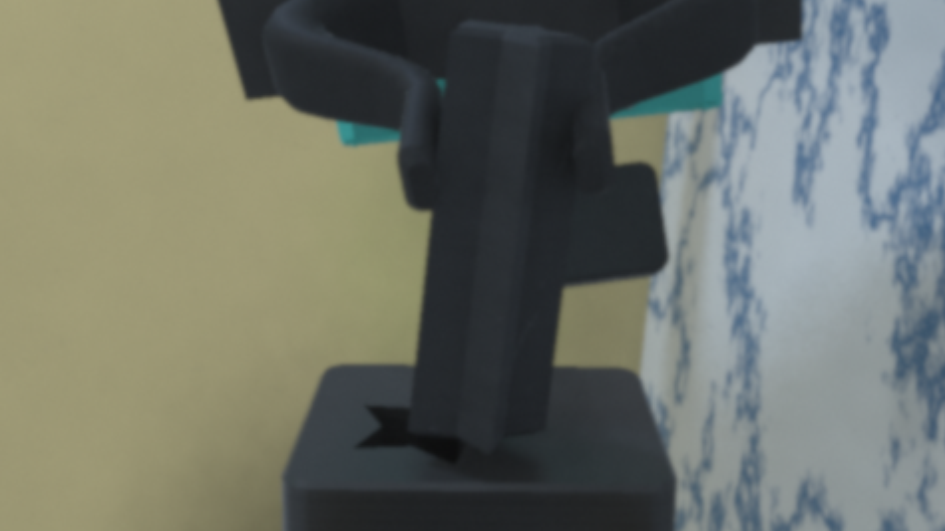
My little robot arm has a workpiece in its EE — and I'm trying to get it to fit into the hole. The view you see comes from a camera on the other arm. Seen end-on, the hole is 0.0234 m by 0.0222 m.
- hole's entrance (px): (429, 426)
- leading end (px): (471, 426)
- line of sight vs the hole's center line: 66°
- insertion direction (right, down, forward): [-0.01, 0.99, 0.15]
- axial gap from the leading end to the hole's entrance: 2 mm
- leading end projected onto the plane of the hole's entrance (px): (471, 442)
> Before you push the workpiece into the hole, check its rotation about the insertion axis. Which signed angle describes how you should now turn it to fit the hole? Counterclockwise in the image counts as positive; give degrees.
+4°
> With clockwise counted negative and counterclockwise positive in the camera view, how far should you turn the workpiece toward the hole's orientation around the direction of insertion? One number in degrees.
+4°
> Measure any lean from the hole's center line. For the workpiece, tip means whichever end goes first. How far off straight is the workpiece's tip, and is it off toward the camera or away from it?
2°, away from the camera
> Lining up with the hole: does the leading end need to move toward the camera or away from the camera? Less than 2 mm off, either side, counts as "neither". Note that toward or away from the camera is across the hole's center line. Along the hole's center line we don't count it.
away
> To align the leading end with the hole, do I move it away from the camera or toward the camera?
away
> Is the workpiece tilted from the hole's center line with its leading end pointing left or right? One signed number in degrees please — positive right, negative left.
-6
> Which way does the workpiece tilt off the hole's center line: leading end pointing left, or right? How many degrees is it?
6° left
